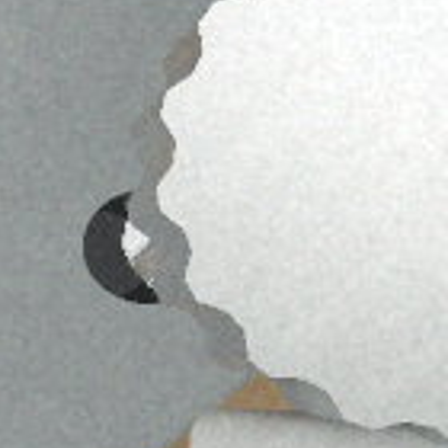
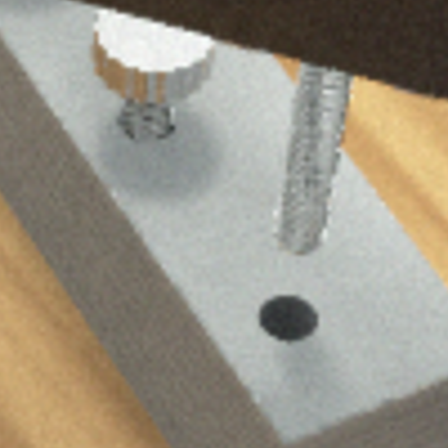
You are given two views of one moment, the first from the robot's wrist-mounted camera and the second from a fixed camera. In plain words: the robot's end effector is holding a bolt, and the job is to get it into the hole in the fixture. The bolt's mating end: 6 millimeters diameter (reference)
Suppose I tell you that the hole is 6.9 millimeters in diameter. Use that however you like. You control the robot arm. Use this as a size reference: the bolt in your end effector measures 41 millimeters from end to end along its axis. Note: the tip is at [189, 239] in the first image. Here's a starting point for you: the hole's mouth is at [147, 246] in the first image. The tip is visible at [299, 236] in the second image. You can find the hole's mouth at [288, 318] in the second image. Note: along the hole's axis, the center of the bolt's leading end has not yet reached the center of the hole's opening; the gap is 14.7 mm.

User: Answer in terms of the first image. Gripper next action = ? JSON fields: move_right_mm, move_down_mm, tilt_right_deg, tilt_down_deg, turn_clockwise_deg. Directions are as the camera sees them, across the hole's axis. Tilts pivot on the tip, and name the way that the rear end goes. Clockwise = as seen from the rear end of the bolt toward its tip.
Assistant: {"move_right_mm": 0.1, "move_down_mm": -0.1, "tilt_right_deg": 0, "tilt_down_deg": 1, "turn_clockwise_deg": 0}
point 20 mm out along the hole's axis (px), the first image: [212, 232]
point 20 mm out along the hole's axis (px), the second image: [304, 206]
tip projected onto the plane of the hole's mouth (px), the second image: [287, 317]
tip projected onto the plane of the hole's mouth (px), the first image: [145, 248]
